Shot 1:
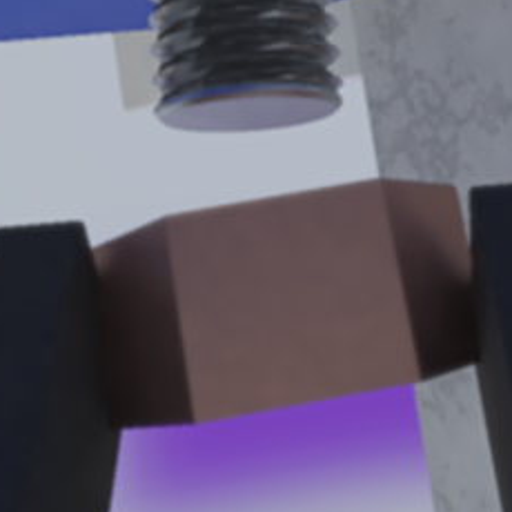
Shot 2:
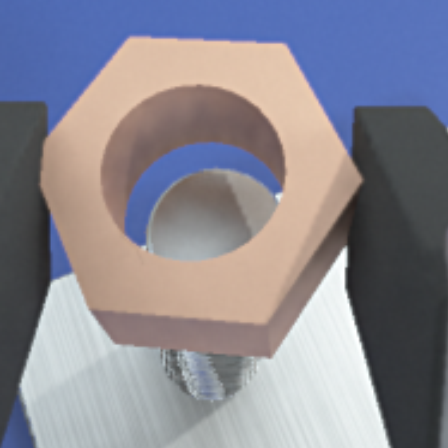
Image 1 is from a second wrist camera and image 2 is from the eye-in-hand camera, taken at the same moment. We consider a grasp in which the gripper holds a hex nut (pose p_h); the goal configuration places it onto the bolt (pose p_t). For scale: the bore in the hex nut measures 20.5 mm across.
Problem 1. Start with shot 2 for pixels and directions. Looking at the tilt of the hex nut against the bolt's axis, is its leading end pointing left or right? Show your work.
Leading end at (206, 219)
10 mm back along its center line: (198, 191)
If it were straight, that would be at (207, 191)
The difference has a component of 8.6 px left
At about 8.62 px/mm, that's 8.6 / 8.62 = 1.0 mm
Its back end leans asin(1.0 / 10) = 6° that way, so its leading end points right
Answer: Right
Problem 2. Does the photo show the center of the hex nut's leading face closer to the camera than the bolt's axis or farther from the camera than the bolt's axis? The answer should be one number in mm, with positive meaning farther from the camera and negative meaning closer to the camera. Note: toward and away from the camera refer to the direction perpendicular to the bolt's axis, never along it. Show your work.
Shot 2: leading end at (206, 219), bolt at (218, 234)
Shot 1: leading end at (272, 216), bolt at (249, 116)
Let g be the gap along the axis, d the offset away from shot 2's camera, and s the offset to the right in shot 2
s ≈ -1.7 mm
In shot 2 it looks 1.7 mm out along the axis: 0.31 g + 0.95 d + 0.02 s = 1.7
In shot 1 it looks 10.0 mm out along the axis: 0.98 g + 0.19 d + 0.01 s = 10.0
Solving: g = 10.5 mm, d = -1.6 mm
Answer: -1.6
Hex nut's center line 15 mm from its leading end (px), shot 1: (299, 372)
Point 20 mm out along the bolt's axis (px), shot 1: (263, 316)
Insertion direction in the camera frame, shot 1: [-0.08, -0.96, 0.25]
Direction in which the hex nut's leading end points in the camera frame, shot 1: [-0.18, -0.95, 0.26]
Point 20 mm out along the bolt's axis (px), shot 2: (221, 180)
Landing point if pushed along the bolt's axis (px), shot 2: (205, 245)
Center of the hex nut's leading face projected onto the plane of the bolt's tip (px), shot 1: (265, 111)
